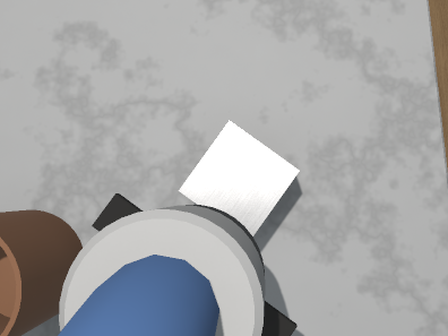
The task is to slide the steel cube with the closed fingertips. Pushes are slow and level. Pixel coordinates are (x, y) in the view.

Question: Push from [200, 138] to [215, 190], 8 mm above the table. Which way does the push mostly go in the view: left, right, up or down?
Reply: down

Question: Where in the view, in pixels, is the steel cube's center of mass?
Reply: [241, 181]

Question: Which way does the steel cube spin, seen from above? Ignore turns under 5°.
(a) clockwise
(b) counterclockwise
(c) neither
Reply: b
